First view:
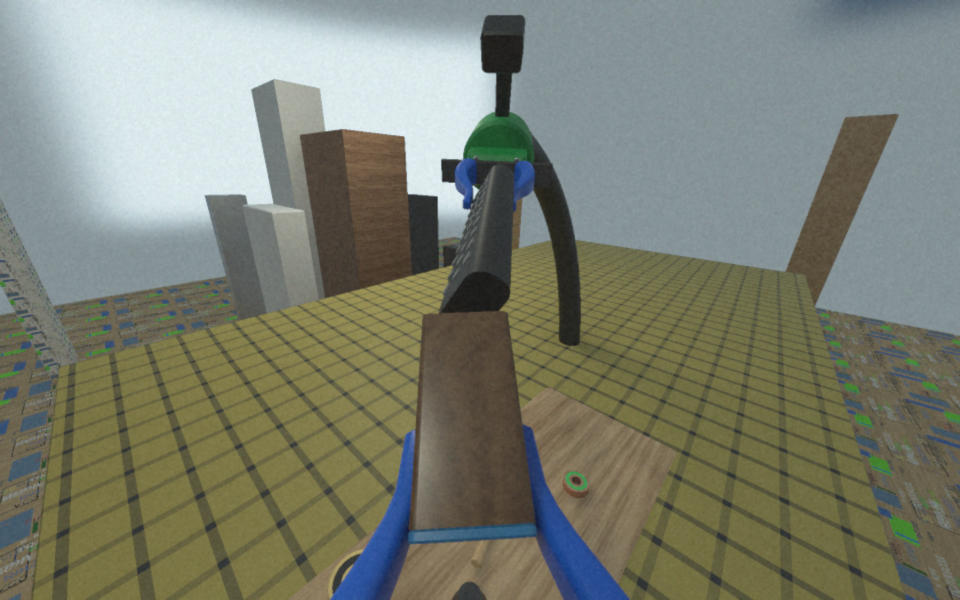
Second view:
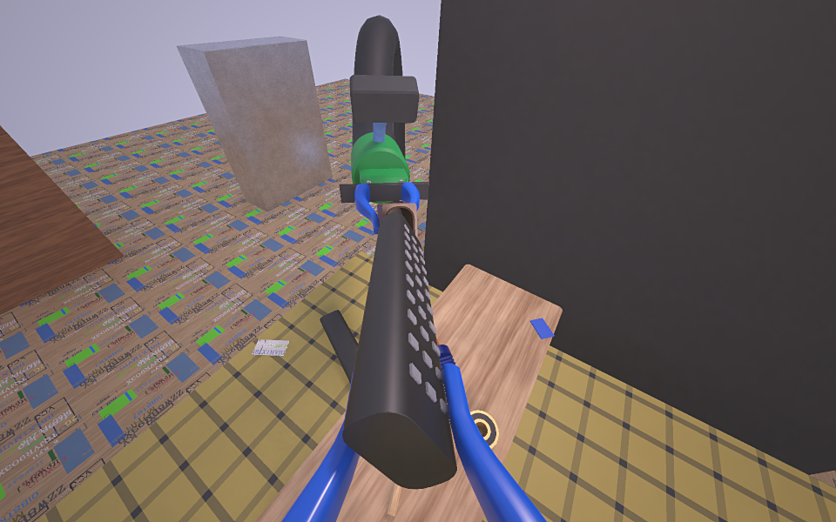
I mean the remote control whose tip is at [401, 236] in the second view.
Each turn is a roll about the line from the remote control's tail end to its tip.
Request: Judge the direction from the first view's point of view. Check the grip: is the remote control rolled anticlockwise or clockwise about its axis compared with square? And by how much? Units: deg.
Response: 29° clockwise
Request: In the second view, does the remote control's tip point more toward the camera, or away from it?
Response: away
